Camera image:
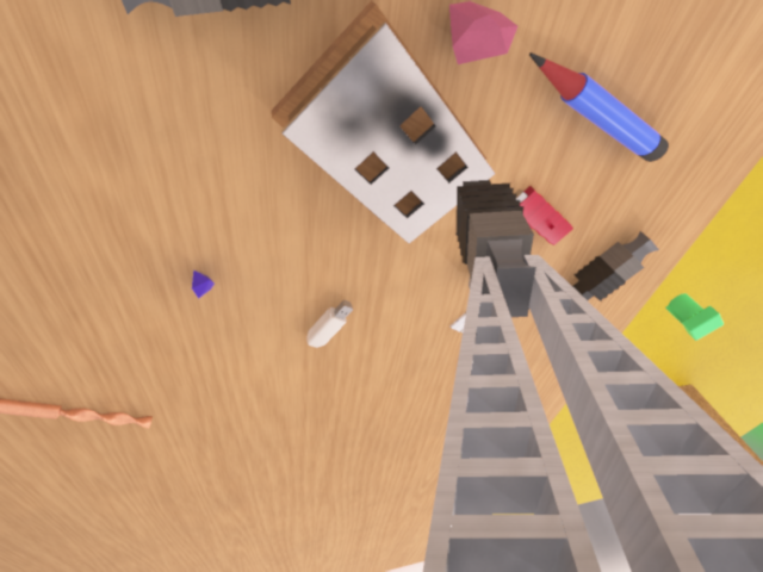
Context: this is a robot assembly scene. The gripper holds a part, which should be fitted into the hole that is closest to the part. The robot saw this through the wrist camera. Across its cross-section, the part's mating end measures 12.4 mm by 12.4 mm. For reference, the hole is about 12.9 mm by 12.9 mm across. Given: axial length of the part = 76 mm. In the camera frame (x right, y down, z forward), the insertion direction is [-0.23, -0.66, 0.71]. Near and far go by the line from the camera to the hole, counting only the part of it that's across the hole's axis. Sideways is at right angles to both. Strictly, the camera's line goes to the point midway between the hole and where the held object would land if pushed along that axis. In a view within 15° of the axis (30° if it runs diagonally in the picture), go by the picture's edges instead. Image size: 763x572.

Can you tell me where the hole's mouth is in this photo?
[452, 168]
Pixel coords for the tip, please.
[475, 192]
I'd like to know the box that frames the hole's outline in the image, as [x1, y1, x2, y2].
[435, 151, 468, 183]
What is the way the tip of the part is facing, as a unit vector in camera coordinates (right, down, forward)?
[0.03, -0.59, 0.81]
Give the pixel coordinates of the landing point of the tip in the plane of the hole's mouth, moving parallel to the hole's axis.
[456, 168]
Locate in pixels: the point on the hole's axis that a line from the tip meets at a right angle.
[470, 192]
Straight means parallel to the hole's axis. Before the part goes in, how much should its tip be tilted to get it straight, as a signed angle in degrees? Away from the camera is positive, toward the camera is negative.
-14.6°
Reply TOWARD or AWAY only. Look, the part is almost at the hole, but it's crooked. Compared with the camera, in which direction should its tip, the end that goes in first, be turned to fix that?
TOWARD
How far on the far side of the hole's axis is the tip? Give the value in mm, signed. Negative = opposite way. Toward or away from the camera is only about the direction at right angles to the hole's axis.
1.7
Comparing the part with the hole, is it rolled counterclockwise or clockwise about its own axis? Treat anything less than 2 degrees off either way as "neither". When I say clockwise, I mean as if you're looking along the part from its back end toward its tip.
Clockwise
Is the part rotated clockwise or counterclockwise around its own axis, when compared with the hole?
Clockwise
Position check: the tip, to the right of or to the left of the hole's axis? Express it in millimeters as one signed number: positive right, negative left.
1.5
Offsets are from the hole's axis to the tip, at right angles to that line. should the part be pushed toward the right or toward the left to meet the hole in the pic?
toward the left
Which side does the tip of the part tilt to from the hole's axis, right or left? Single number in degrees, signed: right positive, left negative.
7.5
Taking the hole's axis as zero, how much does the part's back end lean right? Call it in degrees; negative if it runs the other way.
-7.5
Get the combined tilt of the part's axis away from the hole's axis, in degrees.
16.4
